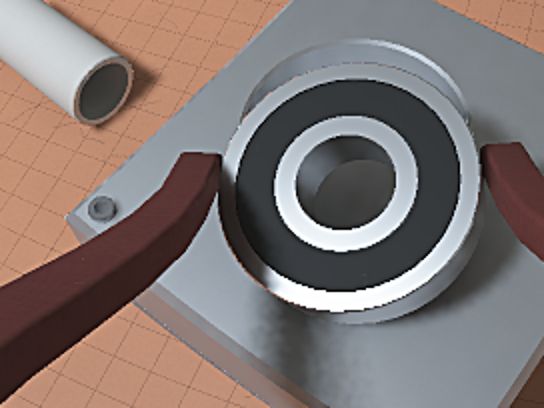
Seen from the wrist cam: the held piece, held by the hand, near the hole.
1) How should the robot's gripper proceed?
Swing the held piece's back end 11 degrees to the right and 11 degrees further from the camera, pivoting on its leading end. Shift the held piece 1.1 mm to the left and 18.5 mm further from the camera. Then push it straight in.

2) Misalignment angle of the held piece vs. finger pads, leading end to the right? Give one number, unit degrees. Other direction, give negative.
+11

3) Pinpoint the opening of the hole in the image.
(356, 130)

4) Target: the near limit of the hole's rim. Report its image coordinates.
(353, 232)

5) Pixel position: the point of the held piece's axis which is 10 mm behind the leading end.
(348, 187)

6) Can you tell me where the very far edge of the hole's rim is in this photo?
(358, 41)

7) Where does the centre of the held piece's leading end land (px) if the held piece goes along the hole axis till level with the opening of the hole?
(359, 217)
